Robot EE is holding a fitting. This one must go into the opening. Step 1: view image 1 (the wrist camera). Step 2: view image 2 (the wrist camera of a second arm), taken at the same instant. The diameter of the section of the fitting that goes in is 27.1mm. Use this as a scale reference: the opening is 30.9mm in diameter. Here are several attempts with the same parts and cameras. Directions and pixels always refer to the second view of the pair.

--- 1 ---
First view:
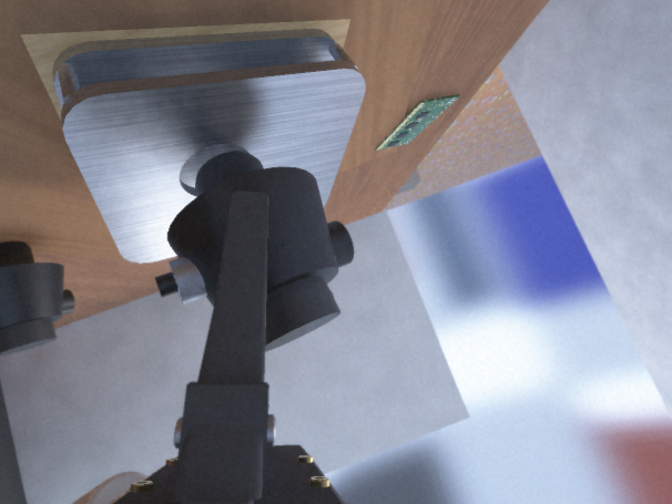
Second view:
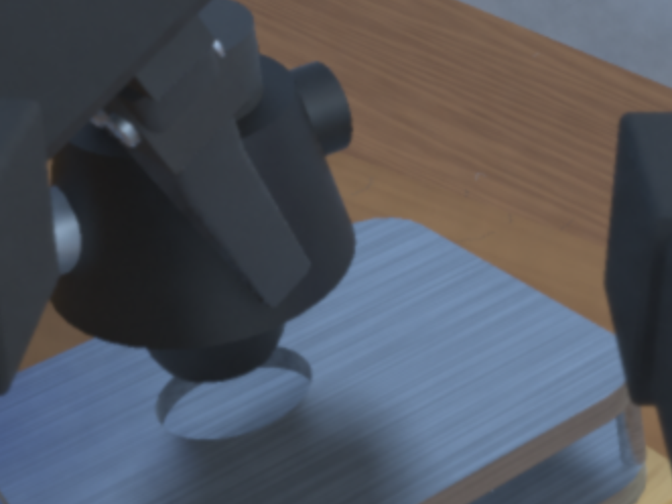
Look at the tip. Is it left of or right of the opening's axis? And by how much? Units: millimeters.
1 mm left
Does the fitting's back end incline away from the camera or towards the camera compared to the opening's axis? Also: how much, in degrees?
6.5° towards

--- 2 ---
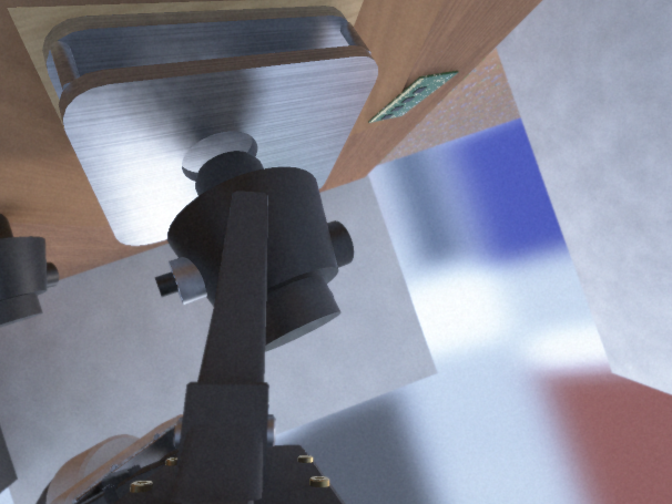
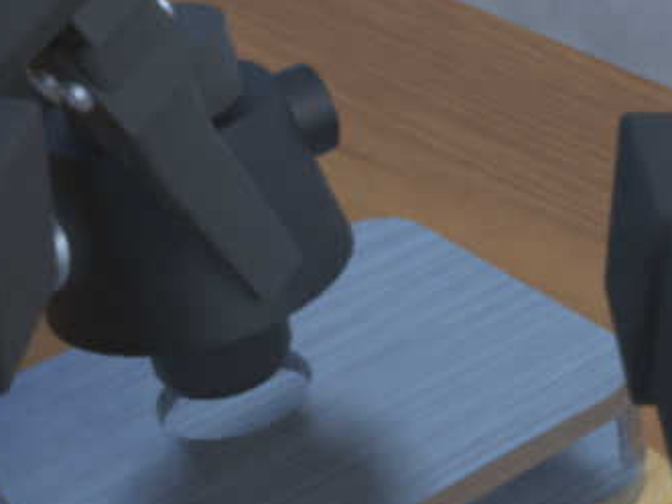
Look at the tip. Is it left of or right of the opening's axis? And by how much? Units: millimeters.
0 mm
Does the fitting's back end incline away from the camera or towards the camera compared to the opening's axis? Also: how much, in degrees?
0.0°
